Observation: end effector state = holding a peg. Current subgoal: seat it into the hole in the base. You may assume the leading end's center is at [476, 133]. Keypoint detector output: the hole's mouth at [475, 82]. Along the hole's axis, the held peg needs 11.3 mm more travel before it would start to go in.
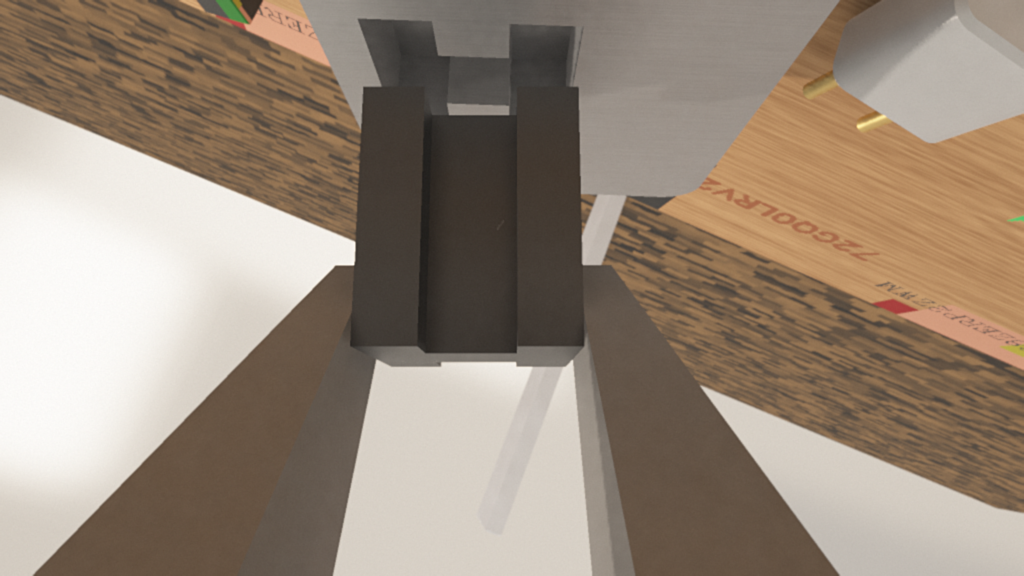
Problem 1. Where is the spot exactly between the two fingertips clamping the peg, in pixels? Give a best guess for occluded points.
[475, 296]
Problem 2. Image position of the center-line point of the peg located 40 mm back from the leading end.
[474, 331]
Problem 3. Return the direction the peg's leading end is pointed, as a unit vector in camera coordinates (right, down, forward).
[0.00, -0.98, 0.21]
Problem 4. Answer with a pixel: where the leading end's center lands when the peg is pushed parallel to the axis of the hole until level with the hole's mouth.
[479, 82]
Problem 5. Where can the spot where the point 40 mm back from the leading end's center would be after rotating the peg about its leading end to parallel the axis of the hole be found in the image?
[465, 330]
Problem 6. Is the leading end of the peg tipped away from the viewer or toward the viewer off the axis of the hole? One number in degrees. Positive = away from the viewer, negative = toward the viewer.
-1
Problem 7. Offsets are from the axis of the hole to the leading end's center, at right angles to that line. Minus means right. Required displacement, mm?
0.7 mm
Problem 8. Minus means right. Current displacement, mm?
-0.7 mm
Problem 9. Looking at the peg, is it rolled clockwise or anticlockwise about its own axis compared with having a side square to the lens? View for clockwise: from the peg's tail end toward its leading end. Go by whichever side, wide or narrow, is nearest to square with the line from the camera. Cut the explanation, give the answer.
Anticlockwise
